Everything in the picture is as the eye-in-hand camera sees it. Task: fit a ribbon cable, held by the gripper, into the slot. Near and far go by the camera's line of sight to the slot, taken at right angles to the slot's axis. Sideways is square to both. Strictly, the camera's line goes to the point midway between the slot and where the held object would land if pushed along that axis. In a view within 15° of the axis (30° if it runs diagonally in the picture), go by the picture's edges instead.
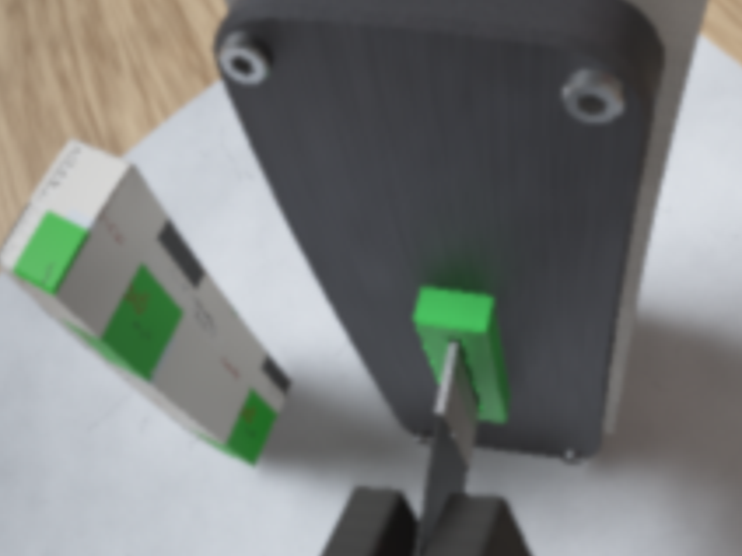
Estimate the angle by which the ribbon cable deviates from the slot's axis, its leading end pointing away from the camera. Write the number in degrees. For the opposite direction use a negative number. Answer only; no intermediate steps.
0
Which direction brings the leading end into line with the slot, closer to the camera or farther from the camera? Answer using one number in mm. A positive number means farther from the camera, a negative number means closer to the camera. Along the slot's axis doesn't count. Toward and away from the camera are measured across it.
-0.1
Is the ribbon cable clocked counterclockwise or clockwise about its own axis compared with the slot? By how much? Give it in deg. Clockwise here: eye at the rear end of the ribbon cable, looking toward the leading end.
0°
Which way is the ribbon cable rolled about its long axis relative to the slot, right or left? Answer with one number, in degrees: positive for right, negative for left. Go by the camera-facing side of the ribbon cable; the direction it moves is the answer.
0
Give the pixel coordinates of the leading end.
(465, 381)
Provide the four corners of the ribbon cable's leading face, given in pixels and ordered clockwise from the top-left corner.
(450, 342), (457, 343), (478, 411), (473, 411)
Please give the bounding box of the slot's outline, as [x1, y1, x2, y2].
[445, 338, 482, 412]
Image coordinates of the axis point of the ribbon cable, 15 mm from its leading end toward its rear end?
(449, 478)
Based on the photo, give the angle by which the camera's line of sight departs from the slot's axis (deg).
71°
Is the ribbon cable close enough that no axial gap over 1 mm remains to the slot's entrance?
yes
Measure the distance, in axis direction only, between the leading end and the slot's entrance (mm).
0.2 mm
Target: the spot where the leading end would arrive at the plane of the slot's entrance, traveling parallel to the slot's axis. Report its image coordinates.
(465, 380)
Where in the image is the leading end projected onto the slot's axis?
(465, 380)
